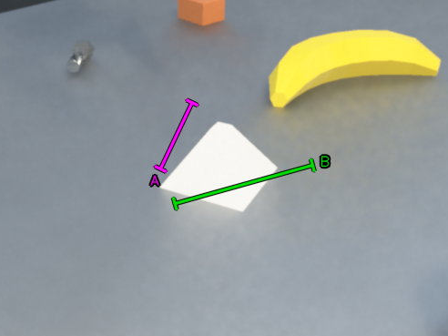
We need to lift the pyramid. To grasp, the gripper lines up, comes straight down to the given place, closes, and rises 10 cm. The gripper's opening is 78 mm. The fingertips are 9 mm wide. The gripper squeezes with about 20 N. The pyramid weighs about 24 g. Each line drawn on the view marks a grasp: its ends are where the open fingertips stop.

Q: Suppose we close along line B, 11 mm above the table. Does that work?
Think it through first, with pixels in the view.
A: Open fingertips: (175, 203) and (312, 165)
Way in: clear.
The fingers overlap it by 1 mm from their tips.
They only catch its edge, so the first finger pushes it aside.
Answer: No.
